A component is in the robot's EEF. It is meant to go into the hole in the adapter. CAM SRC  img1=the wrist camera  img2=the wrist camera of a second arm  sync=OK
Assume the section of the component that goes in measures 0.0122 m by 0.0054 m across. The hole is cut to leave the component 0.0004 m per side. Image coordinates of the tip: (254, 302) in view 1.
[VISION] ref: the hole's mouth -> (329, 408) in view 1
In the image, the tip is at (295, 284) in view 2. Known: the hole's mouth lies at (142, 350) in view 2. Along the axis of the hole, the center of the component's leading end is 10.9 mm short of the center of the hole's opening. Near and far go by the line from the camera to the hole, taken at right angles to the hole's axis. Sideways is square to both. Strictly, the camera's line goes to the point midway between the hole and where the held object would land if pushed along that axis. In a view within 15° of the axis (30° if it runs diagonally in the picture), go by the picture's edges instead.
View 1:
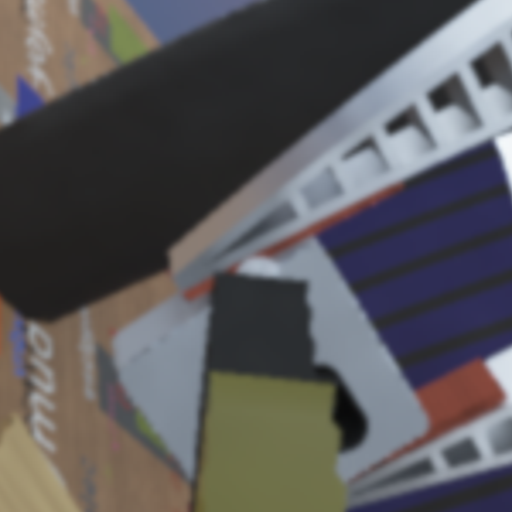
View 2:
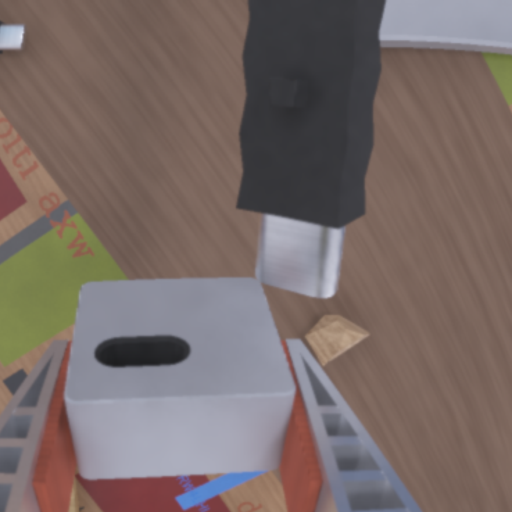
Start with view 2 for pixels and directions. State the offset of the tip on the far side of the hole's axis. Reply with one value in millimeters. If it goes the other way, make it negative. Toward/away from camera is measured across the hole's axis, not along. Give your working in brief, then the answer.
View 2: tip at (295, 284), hole at (142, 350)
View 1: tip at (254, 302), hole at (329, 408)
Let g be the gap along the axis, d the offset away from view 2's camera, and s the offset to the right in view 2
s ≈ 21.3 mm
In view 2 it looks 8.5 mm out along the axis: 0.8 g + 0.6 d - 0.1 s = 8.5
In view 1 it looks -1.9 mm across the axis (right is positive): -1.0 d + 0.06 s = -1.9
Solving: g = 10.9 mm, d = 3.2 mm
Answer: 3.2
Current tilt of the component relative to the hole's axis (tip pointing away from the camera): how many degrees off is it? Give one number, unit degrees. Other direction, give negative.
-8
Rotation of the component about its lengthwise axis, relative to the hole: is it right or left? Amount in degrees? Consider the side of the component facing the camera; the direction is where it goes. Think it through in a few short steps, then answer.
Across its tip, its midline runs from (259, 275) to (333, 294)
Matched to the hole, that would run from (255, 284) to (334, 285)
So it's rolled about 39° left
Answer: 39° left
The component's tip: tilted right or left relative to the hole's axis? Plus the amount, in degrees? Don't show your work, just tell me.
1° right
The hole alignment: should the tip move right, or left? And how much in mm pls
21.3 mm left
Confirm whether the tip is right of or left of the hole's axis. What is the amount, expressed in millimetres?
21.3 mm right
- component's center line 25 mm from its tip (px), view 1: (253, 380)
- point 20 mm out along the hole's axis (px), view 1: (357, 462)
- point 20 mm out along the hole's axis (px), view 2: (137, 226)
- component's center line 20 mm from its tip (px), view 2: (308, 143)
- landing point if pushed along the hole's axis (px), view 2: (285, 346)
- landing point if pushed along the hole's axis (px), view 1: (244, 281)
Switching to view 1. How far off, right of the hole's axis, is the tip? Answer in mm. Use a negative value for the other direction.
-2.2
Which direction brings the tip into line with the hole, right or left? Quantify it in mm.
2.2 mm right
